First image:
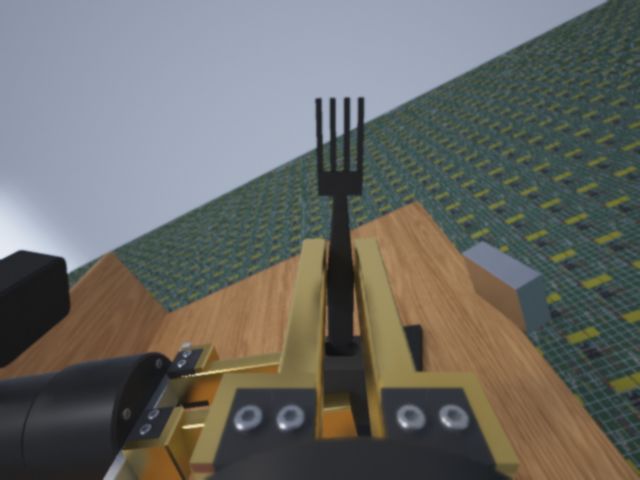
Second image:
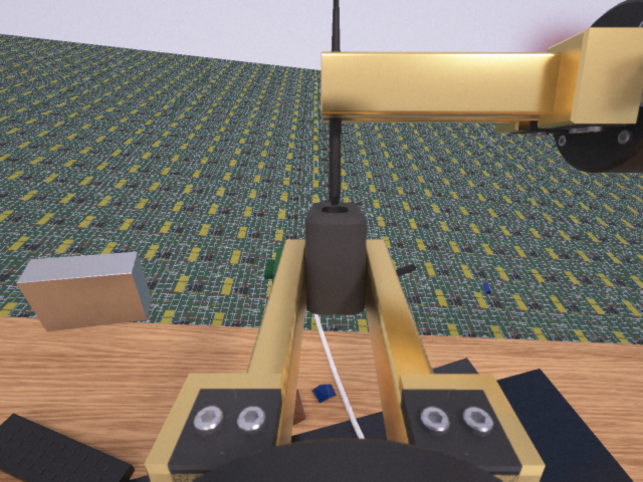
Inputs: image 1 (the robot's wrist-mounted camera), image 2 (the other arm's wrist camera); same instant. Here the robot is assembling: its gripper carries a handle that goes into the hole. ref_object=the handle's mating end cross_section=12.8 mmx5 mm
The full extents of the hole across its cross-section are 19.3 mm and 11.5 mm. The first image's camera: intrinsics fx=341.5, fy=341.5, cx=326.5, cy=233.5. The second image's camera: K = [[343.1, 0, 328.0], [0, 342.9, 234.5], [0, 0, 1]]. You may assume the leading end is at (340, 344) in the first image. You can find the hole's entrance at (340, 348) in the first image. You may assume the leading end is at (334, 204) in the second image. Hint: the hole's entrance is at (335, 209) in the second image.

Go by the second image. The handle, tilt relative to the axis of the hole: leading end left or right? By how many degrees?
0°
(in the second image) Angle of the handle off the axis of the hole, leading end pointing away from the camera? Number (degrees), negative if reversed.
0
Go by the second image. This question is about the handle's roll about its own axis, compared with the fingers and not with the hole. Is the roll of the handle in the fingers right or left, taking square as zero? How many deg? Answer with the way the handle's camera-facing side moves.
0°
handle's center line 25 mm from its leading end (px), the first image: (340, 302)
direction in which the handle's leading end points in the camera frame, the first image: [0.02, 0.92, 0.38]
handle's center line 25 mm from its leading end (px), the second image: (334, 144)
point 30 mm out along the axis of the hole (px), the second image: (335, 137)
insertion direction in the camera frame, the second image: [0.00, 0.97, 0.23]
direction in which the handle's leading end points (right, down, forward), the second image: [0.00, 0.97, 0.23]
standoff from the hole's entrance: 0.0024 m
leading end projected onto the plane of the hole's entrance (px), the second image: (334, 209)
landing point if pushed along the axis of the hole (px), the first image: (340, 348)
